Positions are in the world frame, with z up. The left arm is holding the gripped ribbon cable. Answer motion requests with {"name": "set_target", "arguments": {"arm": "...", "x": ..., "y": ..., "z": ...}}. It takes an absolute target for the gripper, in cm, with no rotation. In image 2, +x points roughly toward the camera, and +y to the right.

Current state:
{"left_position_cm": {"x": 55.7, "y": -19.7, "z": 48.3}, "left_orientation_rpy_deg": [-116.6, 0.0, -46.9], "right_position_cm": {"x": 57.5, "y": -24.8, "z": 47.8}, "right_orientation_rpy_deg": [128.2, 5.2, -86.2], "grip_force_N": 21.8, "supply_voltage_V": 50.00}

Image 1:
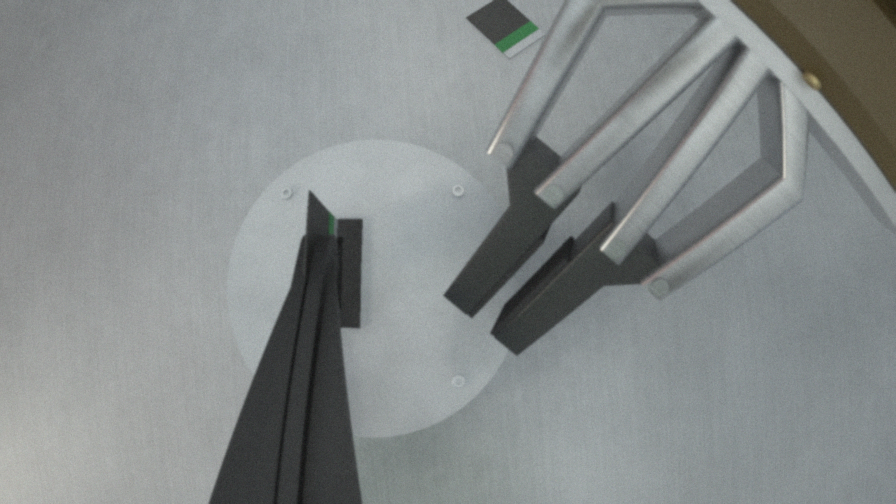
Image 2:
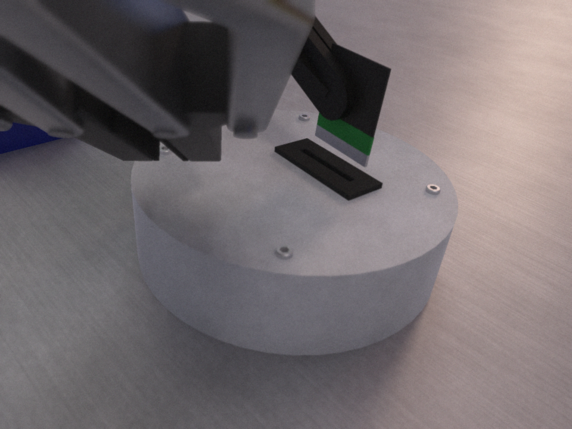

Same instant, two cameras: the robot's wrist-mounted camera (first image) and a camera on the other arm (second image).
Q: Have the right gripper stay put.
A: {"name": "set_target", "arguments": {"arm": "right", "x": 57.5, "y": -24.8, "z": 47.8}}

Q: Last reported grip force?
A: 21.8 N
